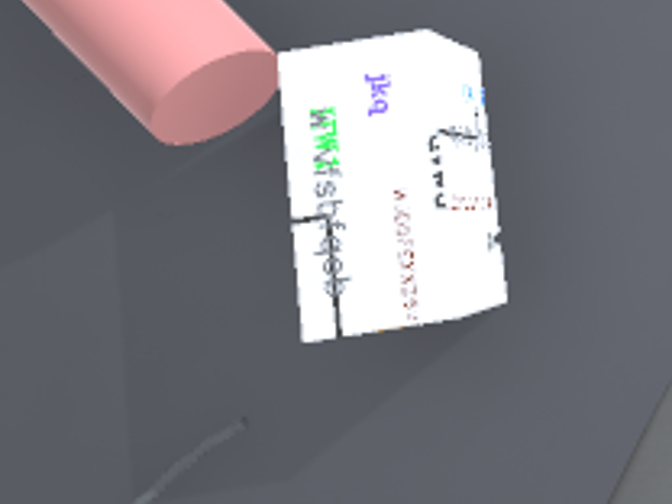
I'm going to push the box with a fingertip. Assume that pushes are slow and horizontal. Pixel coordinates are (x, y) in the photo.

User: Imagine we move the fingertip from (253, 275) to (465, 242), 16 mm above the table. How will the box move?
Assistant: It slides, and turns counterclockwise by about 50° (seen from above).
